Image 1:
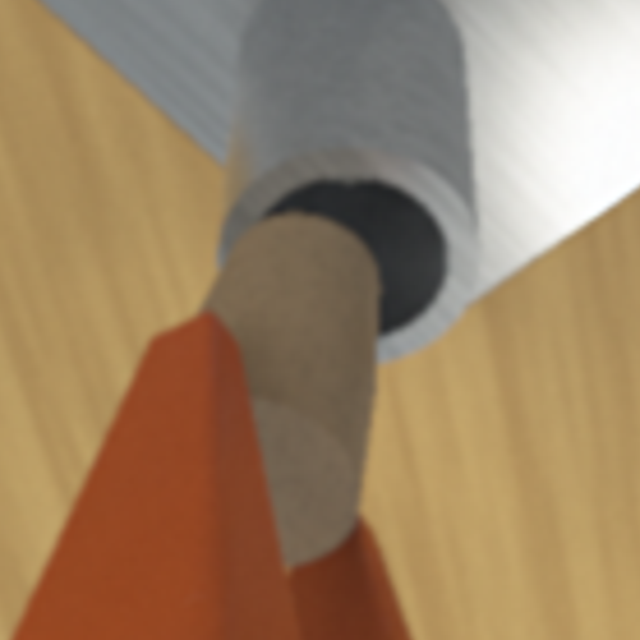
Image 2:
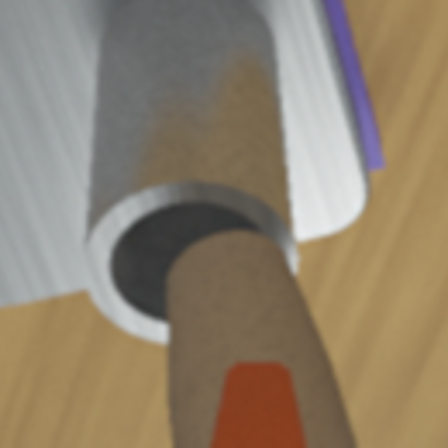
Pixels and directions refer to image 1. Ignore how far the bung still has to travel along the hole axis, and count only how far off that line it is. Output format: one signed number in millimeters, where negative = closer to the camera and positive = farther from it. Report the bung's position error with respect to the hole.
1.1

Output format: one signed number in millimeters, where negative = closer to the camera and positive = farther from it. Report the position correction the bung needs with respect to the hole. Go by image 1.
-1.1

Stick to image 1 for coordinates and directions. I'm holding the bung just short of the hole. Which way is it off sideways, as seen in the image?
Left.

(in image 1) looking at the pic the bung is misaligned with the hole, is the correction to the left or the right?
to the right

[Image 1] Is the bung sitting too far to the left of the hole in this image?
Yes

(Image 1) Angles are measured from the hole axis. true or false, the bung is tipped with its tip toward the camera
true

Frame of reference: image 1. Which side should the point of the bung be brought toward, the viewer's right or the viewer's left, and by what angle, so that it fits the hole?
The viewer's left, 7°
